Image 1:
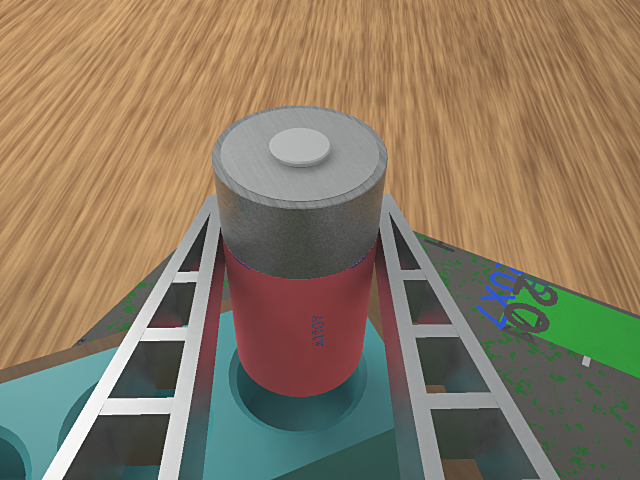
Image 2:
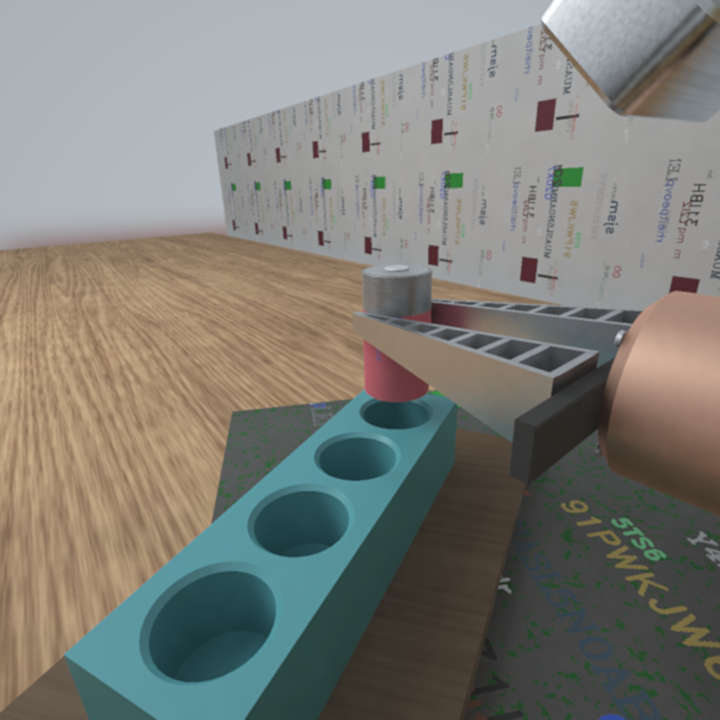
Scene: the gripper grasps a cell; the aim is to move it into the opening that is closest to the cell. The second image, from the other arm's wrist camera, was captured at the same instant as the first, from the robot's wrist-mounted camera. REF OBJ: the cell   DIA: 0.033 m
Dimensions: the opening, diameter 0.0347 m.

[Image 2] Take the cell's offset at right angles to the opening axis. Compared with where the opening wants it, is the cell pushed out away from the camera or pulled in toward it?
Pushed out
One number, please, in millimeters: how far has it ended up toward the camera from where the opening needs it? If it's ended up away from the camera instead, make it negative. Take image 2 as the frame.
-1 mm
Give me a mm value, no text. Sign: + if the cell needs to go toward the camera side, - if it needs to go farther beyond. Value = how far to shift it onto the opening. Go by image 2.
1
